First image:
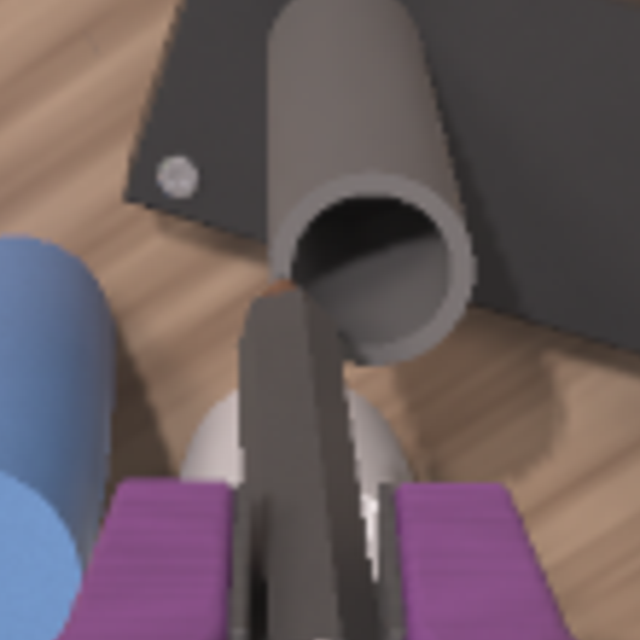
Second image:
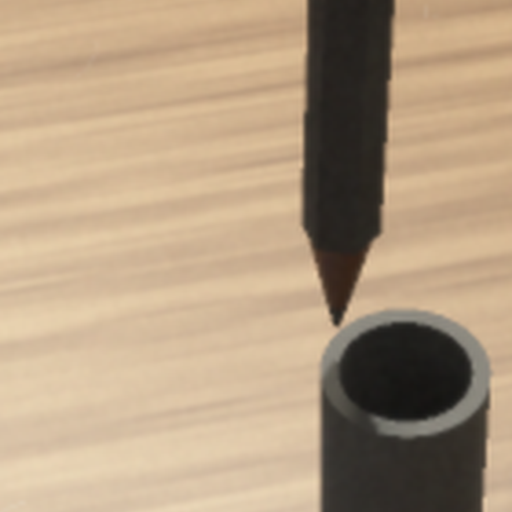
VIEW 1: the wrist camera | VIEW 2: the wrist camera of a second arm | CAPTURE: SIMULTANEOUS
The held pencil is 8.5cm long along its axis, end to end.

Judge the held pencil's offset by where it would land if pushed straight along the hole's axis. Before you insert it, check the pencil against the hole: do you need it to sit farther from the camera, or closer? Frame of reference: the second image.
Closer

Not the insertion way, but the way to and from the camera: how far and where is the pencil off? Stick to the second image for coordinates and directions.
3.2 mm too far from the camera

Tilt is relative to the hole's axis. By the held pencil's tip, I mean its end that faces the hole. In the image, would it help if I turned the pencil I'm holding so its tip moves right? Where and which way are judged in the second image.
Yes

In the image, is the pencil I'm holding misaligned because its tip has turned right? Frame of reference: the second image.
No
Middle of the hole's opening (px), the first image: [371, 270]
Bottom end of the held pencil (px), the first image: [282, 279]
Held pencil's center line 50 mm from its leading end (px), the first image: [302, 513]
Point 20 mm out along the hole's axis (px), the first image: [382, 354]
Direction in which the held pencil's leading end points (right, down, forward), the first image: [-0.02, -0.19, 0.98]
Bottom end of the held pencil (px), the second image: [336, 324]
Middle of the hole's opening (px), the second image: [405, 371]
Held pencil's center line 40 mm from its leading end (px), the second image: [349, 35]
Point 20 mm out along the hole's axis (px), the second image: [409, 238]
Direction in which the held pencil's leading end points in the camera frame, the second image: [-0.03, 0.77, 0.64]
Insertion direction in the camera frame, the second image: [0.00, 0.76, 0.65]
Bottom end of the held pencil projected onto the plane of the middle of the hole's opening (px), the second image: [336, 347]
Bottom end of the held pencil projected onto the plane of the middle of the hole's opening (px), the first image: [281, 265]
